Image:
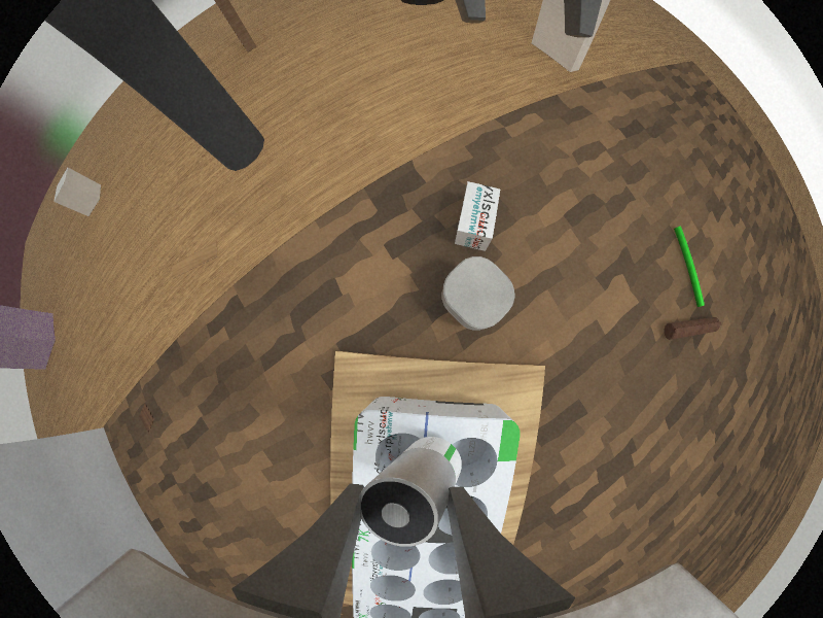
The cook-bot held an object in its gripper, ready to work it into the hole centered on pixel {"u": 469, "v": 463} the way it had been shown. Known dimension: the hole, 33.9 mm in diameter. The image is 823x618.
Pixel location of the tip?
(432, 463)
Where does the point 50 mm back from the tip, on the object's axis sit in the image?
(405, 502)
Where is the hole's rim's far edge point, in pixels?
(472, 486)
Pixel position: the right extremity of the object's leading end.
(461, 460)
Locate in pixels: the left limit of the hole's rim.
(441, 468)
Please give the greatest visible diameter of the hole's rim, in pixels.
57 px
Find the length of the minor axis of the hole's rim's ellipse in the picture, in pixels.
49 px
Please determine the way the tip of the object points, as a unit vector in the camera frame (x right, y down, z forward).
[0.30, 0.15, 0.94]
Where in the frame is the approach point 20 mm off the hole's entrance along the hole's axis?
(473, 477)
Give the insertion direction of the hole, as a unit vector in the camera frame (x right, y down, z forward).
[0.07, 0.11, 0.99]
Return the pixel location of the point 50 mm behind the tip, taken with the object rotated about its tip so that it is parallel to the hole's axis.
(432, 509)
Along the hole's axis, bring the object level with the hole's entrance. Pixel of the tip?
(432, 458)
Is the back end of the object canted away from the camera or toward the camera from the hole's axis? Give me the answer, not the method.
Toward
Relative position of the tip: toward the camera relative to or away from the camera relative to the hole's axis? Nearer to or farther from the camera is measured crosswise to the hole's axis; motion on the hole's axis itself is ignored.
Toward
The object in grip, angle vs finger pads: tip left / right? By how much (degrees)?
Right, 18 degrees
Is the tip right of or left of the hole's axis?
Left
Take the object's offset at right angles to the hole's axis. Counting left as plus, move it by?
-21.0 mm
